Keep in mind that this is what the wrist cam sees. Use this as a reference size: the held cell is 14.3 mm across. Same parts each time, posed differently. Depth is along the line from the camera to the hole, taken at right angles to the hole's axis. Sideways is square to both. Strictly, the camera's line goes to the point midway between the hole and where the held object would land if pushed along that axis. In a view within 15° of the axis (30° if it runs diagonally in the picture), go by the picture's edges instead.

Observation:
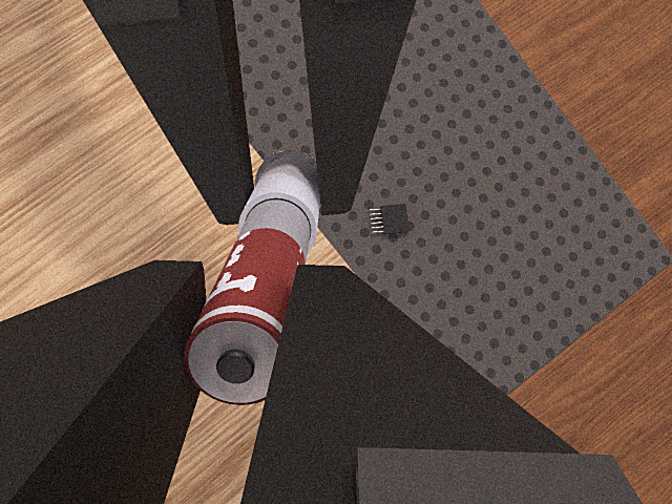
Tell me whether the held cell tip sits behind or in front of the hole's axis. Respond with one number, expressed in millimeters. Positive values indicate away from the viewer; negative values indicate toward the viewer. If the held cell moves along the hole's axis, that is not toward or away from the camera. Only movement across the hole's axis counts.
0

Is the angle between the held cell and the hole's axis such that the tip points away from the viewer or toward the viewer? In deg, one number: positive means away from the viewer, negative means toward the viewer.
0

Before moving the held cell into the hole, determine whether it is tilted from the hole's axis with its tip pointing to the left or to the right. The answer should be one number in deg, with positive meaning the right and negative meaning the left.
0

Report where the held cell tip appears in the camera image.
(277, 230)

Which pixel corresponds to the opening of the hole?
(277, 230)

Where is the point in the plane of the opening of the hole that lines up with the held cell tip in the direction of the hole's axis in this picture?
(277, 230)

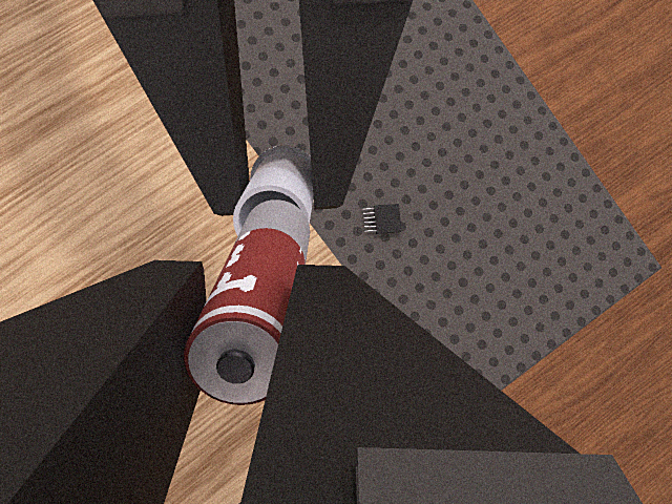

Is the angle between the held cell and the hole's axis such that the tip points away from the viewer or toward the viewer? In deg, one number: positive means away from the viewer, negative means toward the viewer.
0

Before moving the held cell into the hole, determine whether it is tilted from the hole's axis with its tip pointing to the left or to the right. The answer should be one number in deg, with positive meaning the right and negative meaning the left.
0

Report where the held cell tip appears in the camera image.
(277, 230)

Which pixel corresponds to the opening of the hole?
(271, 222)

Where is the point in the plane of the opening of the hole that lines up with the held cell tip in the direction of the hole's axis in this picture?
(279, 223)

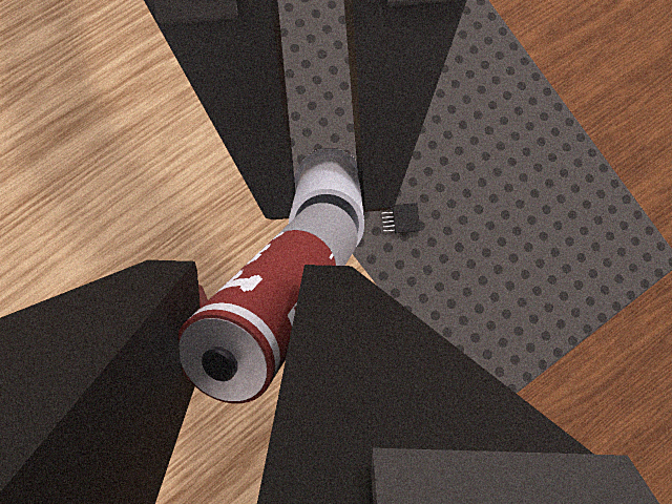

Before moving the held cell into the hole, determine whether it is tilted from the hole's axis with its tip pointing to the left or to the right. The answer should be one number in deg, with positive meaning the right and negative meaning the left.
+15

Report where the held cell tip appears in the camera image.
(325, 234)

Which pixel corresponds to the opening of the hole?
(326, 225)

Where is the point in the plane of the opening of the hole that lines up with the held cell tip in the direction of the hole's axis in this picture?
(326, 225)

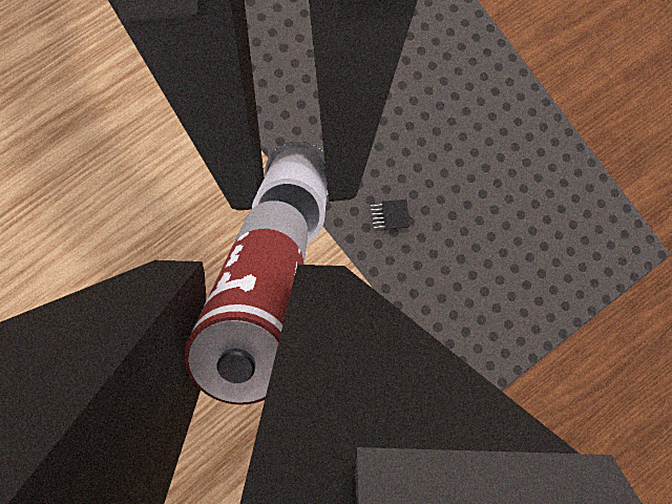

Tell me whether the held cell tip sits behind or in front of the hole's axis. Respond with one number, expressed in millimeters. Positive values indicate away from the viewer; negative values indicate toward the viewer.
+1

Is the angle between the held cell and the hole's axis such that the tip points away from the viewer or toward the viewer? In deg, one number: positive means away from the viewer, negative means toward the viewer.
+1

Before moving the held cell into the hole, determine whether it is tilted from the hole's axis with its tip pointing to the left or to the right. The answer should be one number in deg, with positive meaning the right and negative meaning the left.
0

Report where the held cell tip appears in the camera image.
(275, 231)

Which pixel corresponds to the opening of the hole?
(288, 214)

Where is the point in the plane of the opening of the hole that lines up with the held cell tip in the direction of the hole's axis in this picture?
(279, 217)

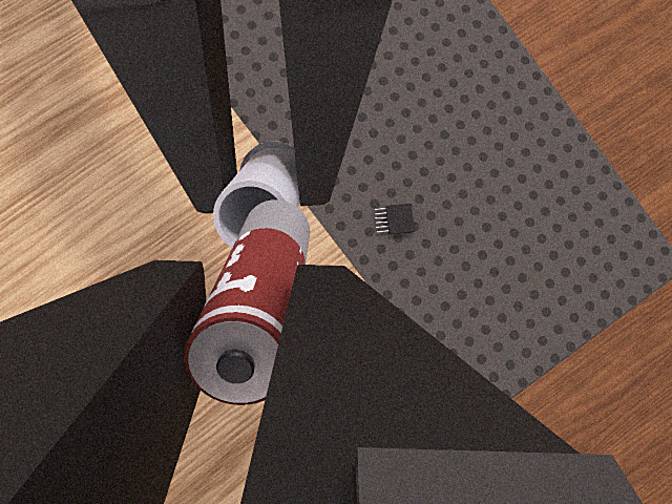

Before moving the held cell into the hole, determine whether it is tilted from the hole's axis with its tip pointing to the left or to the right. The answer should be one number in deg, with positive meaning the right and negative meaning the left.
-2

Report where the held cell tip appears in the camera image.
(277, 230)

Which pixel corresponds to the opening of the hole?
(252, 218)

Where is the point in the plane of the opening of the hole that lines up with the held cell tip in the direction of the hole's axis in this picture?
(277, 229)

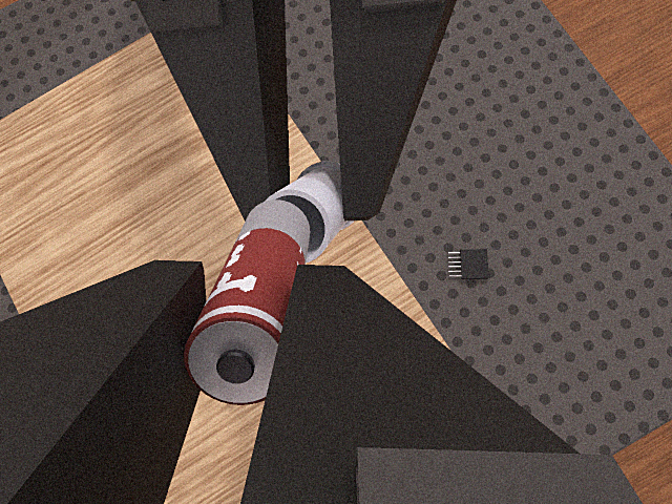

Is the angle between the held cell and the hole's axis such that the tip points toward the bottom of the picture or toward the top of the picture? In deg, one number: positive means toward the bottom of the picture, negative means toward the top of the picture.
-6

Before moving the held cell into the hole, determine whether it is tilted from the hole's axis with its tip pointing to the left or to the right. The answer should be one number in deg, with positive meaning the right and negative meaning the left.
-12

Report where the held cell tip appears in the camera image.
(277, 230)

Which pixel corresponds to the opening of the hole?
(292, 227)

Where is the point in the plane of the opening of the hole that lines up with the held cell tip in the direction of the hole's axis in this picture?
(281, 227)

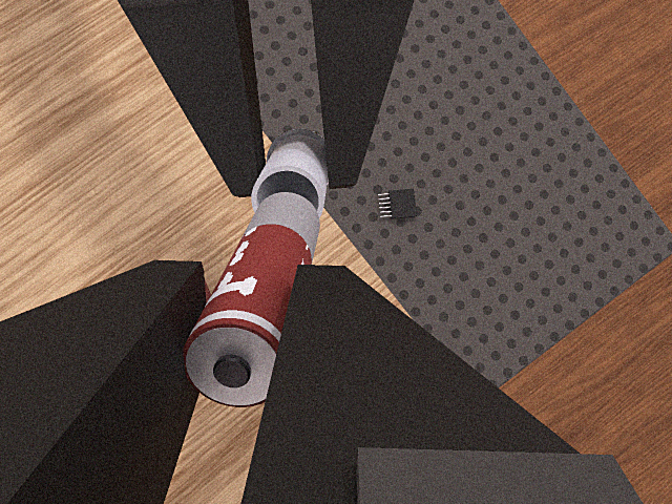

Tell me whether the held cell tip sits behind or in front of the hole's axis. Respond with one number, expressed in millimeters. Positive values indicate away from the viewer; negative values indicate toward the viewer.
+1

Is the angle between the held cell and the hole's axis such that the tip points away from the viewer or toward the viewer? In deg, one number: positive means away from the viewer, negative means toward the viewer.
-2

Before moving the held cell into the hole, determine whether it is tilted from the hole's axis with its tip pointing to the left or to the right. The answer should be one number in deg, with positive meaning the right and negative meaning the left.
+1

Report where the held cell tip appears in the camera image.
(287, 222)

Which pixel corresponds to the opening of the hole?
(287, 201)

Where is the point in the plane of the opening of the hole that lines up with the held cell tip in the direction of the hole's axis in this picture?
(292, 205)

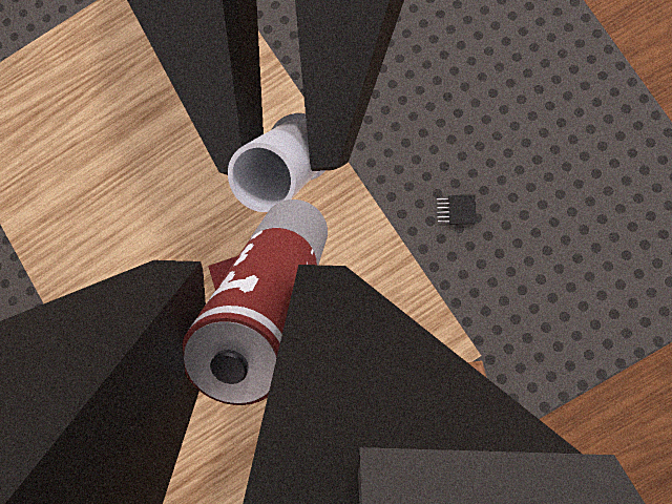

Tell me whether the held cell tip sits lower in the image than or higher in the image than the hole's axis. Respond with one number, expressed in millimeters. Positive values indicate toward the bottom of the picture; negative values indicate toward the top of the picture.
+7

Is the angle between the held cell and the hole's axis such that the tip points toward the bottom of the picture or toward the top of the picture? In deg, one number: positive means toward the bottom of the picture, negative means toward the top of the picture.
0

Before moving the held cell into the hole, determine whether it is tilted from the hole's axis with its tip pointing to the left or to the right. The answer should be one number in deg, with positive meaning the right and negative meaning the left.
-6

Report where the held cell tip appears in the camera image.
(295, 230)

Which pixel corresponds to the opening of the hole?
(261, 178)

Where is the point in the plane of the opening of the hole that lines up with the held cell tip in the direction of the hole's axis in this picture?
(310, 210)
